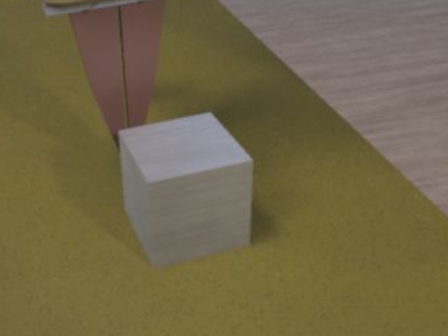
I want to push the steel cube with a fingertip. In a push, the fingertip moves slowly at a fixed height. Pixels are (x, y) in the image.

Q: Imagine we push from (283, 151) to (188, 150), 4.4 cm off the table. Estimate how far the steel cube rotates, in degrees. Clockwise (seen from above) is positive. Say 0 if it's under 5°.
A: -29
